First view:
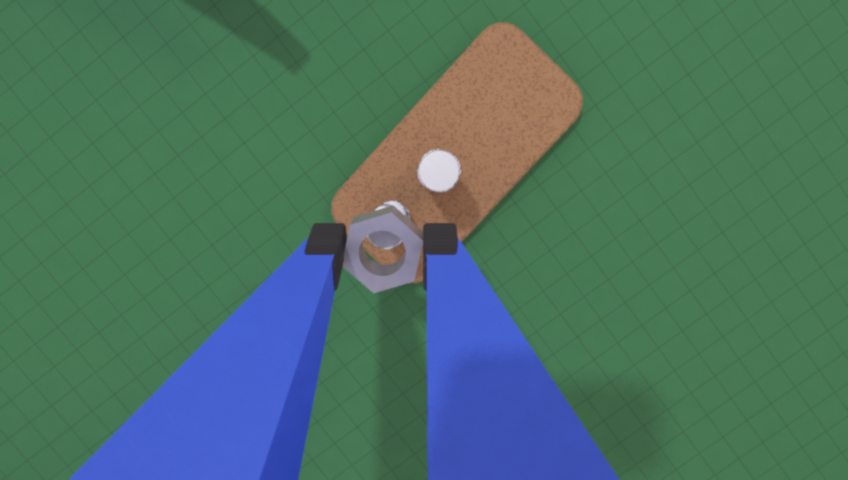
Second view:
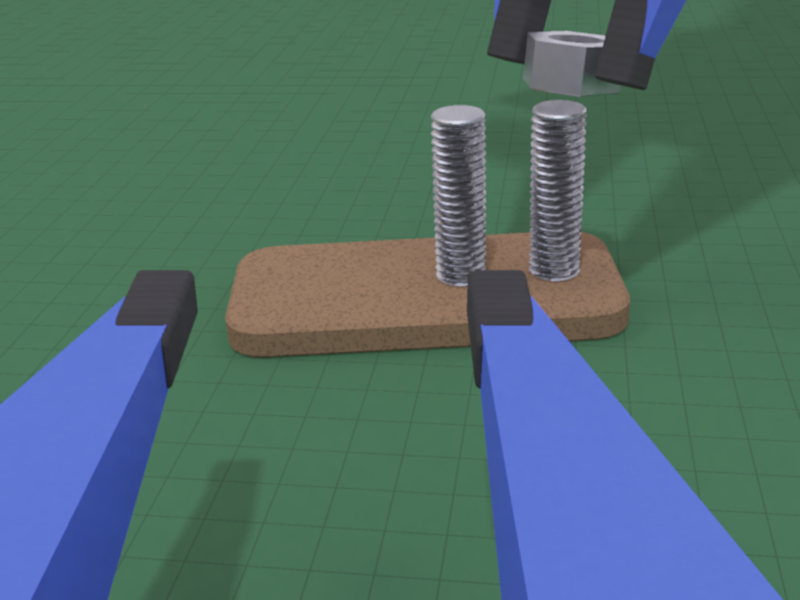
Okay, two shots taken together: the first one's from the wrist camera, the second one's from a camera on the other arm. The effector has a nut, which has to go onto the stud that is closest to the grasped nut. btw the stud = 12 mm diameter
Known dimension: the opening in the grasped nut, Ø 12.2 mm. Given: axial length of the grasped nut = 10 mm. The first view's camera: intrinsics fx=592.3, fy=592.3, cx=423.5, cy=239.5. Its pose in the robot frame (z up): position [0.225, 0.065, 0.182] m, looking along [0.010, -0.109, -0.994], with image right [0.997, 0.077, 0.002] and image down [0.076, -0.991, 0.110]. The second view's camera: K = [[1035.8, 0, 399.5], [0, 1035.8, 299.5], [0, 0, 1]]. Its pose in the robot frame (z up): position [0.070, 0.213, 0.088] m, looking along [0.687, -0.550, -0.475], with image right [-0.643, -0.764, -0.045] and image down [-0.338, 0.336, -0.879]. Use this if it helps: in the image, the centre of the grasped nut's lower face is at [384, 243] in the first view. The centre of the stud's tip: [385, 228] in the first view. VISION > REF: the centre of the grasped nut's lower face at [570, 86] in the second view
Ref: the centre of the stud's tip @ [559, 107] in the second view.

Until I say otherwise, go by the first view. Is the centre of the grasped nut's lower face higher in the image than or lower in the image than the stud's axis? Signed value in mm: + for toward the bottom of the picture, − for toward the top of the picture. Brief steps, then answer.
Leading end at [384, 243], stud at [385, 228]
Gap along the axis ≈ 3.8 mm
Pushed straight on, it lands at [385, 241]
Its miss has a component of 13.2 px toward the bottom of the picture
Scale that way ≈ 3.55 px/mm
Offset = 13.2 / 3.55 = 3.7 mm
=> +3.7
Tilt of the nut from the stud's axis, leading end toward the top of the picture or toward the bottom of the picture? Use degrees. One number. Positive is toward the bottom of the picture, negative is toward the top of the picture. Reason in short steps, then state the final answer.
Leading end at [384, 243]
10 mm back along its center line: [382, 253]
If it were straight, that would be at [382, 247]
The difference has a component of 5.5 px toward the bottom of the picture
At about 3.85 px/mm, that's 5.5 / 3.85 = 1.4 mm
Its back end leans asin(1.4 / 10) = 8° that way, so its leading end points toward the top of the picture
=> -8
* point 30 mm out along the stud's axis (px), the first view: [377, 240]
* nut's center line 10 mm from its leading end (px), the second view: [576, 39]
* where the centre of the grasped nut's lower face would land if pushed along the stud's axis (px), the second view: [569, 103]
